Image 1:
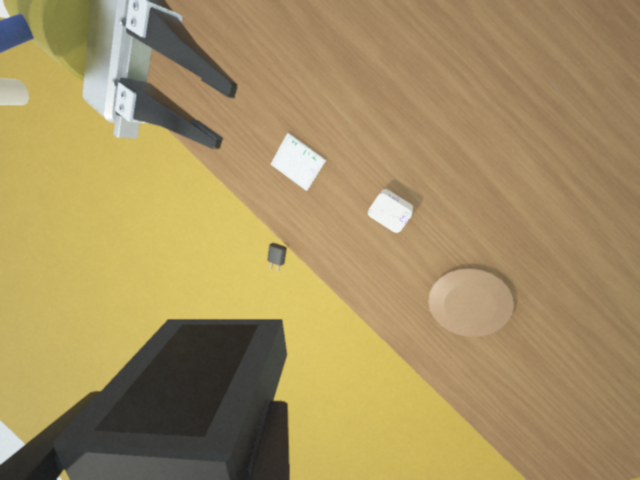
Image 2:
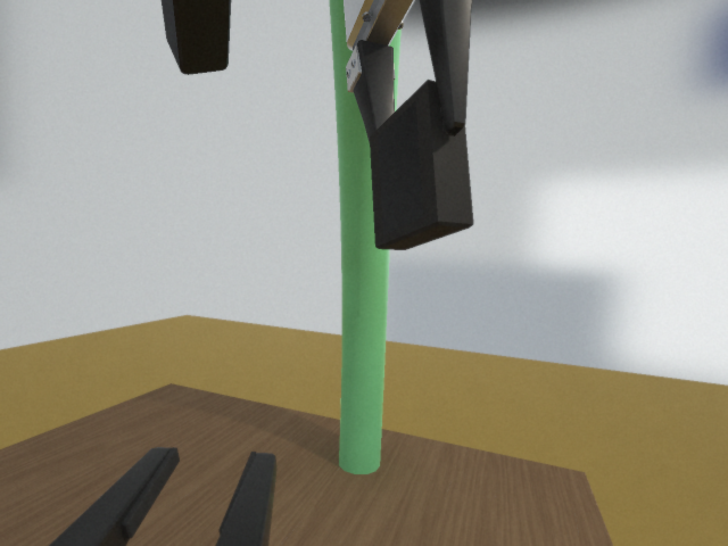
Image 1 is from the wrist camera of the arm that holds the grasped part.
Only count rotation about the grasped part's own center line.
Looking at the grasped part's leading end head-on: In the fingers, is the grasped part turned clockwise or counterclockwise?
clockwise
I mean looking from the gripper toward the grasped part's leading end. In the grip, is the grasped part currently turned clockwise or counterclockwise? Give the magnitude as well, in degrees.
5° counterclockwise
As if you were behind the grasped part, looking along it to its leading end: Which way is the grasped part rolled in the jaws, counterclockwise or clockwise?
counterclockwise
